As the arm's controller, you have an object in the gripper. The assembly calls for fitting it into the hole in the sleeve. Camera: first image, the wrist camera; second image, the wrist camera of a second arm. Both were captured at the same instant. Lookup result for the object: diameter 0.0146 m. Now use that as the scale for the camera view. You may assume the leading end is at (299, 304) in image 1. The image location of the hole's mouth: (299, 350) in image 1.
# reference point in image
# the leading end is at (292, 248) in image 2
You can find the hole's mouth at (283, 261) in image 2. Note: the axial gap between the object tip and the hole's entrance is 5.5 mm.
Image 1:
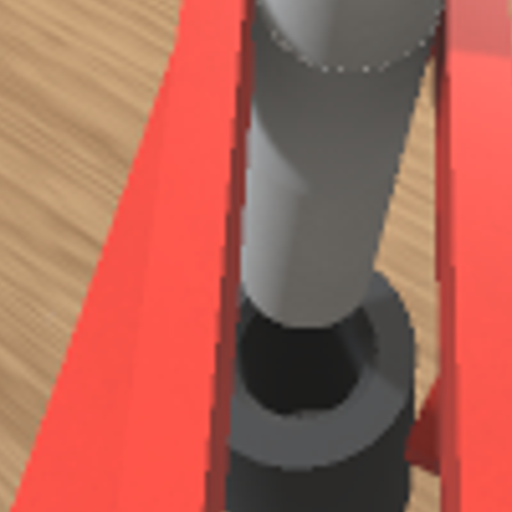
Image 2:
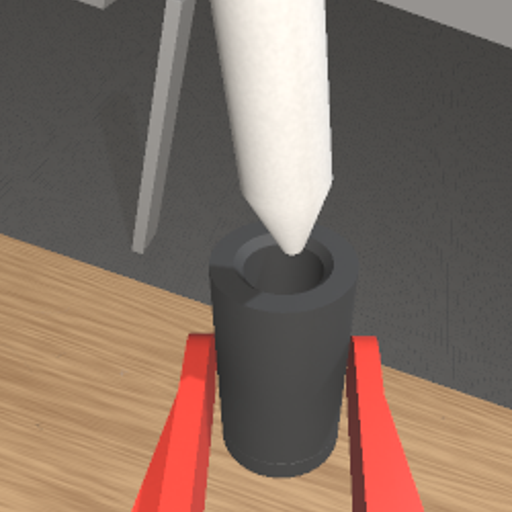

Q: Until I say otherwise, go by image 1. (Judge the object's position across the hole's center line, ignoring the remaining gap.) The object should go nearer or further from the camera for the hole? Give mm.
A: Nearer, 3.5 mm.
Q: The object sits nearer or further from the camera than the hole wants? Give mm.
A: Further, 3.5 mm.
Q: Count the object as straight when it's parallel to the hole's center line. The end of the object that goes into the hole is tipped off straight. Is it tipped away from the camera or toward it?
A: away
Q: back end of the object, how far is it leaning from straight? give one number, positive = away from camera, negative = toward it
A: -3°
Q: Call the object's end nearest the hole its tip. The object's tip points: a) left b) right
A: a
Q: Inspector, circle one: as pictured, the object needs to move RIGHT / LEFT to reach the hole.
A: Left
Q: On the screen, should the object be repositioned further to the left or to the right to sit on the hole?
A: It should be repositioned further to the left.
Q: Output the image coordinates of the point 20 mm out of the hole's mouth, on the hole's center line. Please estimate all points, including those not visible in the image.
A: (291, 284)
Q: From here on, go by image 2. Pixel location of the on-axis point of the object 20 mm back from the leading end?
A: (282, 142)
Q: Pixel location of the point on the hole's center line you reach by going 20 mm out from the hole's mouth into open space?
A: (285, 163)
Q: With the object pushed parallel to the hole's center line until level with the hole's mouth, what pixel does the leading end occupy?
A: (292, 273)
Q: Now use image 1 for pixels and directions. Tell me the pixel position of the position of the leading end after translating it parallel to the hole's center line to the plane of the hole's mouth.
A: (301, 322)
